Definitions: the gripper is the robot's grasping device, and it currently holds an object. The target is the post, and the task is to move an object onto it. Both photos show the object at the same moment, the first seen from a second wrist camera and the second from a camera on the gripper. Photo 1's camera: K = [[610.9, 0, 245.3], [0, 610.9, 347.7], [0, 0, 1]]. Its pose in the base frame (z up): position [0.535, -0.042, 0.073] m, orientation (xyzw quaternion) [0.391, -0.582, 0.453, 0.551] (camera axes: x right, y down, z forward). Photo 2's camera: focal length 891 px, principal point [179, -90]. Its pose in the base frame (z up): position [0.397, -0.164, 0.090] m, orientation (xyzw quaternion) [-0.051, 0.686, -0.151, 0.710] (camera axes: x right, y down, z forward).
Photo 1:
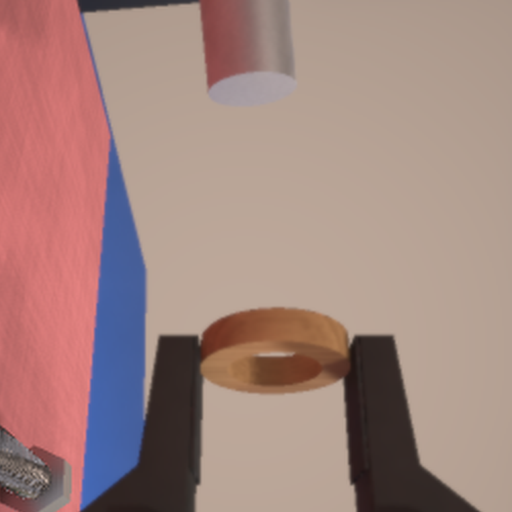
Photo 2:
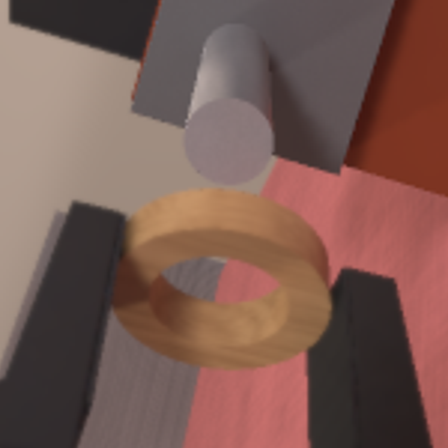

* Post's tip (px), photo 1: [252, 90]
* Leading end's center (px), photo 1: [274, 339]
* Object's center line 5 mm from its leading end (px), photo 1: [274, 367]
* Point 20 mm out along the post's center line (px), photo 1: [263, 212]
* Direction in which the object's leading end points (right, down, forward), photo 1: [0.00, -0.92, 0.39]
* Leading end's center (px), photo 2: [221, 260]
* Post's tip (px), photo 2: [228, 141]
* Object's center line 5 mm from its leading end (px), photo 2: [218, 298]
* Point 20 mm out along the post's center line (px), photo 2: [224, 191]
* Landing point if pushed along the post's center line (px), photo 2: [230, 137]
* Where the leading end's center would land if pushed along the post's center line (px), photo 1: [251, 92]

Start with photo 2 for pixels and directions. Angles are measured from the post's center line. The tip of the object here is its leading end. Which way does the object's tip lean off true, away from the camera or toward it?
Toward

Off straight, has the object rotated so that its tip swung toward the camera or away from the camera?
Toward the camera

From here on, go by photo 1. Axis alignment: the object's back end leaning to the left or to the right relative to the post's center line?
Left
